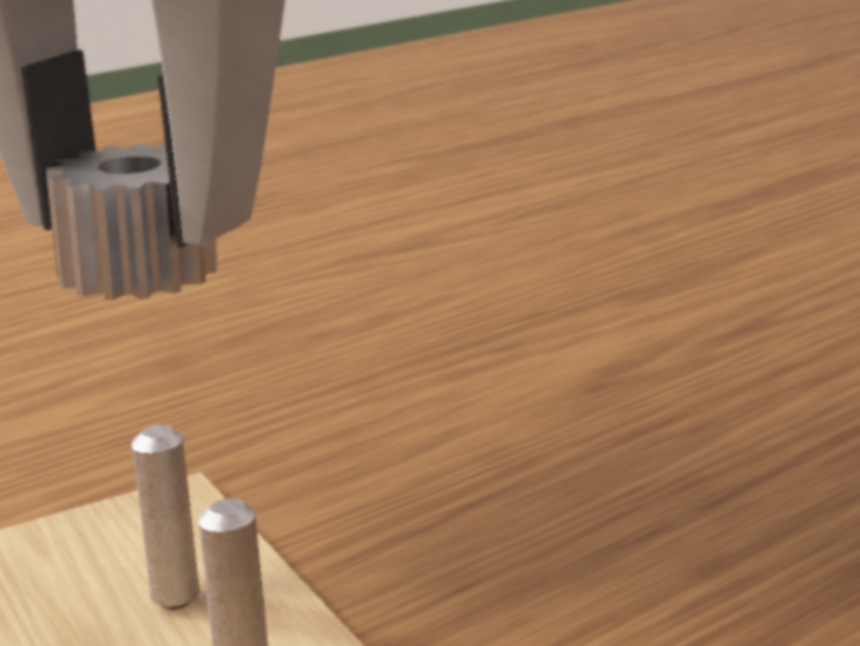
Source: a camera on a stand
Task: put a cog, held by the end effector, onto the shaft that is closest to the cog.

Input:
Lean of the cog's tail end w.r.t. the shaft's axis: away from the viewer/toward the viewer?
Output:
toward
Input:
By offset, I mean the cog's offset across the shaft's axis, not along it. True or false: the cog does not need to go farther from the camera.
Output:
True
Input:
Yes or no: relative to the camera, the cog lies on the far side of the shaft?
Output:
Yes
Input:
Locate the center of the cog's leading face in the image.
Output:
(138, 271)
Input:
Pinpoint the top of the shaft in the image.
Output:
(156, 431)
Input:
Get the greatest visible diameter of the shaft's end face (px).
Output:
31 px
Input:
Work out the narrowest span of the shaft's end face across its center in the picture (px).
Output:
13 px
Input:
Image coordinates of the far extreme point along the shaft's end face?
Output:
(155, 425)
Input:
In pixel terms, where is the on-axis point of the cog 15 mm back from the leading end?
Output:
(131, 184)
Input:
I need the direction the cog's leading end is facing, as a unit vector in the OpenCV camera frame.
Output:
[0.02, 0.96, 0.29]
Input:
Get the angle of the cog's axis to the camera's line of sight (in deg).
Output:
70°
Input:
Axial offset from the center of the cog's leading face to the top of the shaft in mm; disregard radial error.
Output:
28 mm
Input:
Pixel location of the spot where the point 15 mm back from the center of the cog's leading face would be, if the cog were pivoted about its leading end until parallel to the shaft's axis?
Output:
(128, 184)
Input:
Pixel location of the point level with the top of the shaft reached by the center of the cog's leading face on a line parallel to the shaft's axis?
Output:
(156, 427)
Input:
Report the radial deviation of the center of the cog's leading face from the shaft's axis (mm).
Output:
2 mm
